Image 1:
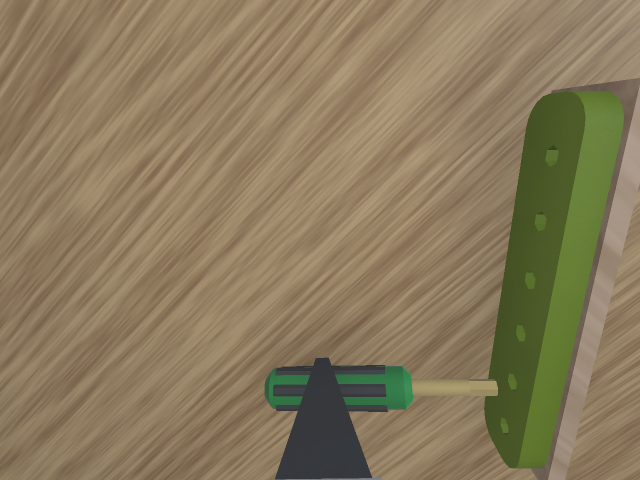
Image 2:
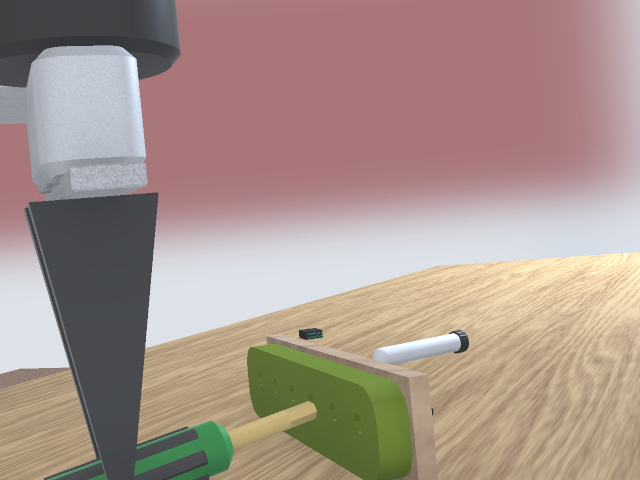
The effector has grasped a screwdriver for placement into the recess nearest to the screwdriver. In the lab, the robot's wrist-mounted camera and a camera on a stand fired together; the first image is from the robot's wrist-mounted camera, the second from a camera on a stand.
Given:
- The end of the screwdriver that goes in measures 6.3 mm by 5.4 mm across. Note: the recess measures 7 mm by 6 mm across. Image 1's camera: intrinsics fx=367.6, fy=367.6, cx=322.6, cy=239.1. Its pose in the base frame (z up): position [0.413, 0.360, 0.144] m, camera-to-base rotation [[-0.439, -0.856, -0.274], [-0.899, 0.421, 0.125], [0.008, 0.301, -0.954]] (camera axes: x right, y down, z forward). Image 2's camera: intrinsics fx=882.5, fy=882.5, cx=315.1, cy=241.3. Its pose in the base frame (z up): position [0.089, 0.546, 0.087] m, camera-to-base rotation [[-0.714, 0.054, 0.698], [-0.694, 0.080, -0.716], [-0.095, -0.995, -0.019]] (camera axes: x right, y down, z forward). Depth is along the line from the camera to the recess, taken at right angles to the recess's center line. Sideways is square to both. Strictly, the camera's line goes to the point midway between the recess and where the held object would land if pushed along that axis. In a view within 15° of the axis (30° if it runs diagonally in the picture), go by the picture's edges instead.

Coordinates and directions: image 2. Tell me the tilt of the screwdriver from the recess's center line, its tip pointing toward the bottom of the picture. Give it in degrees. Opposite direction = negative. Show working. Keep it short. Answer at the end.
Tip at (313, 409)
50 mm back along its center line: (172, 462)
If it were straight, that would be at (163, 435)
The difference has a component of 28.7 px toward the bottom of the picture
At about 3.3 px/mm, that's 28.7 / 3.3 = 8.7 mm
Its tail end leans asin(8.7 / 50) = 10° that way, so its tip points toward the top of the picture
So: -10

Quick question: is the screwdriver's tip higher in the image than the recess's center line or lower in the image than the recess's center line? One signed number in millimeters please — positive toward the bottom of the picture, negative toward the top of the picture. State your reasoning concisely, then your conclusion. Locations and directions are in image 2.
Tip at (313, 409), recess at (333, 411)
Gap along the axis ≈ 7.2 mm
Pushed straight in, it lands at (333, 405)
Its miss has a component of 5.9 px toward the top of the picture
Scale that way ≈ 3.04 px/mm
Offset = 5.9 / 3.04 = 1.9 mm
So: -1.9

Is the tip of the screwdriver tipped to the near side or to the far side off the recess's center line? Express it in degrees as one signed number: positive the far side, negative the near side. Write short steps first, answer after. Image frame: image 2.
If it were straight, the screwdriver would be seen about 71° from end-on
It's seen about 67° from end-on
Its tail end leans 71 - 67 = 4° to the near side, so its tip points to the far side
So: 4

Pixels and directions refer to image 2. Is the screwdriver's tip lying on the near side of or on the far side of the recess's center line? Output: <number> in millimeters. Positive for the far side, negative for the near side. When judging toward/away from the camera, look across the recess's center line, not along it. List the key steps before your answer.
Image 2: tip at (313, 409), recess at (333, 411)
Image 1: tip at (496, 387), recess at (512, 382)
Let g be the gap along the axis, d the offset away from image 2's camera, and s the offset downward in image 2
s ≈ -2.0 mm
In image 2 it looks 6.4 mm out along the axis: 0.94 g + 0.34 d = 6.4
In image 1 it looks 1.8 mm across the axis (down is positive): -0.9 d - 0.44 s = 1.8
Solving: g = 7.2 mm, d = -1.0 mm
So: -1.0
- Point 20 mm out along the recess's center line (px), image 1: (461, 382)
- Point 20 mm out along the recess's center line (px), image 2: (276, 421)
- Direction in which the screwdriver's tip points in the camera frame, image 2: [0.86, -0.24, 0.44]
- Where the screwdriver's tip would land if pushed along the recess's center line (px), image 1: (514, 386)
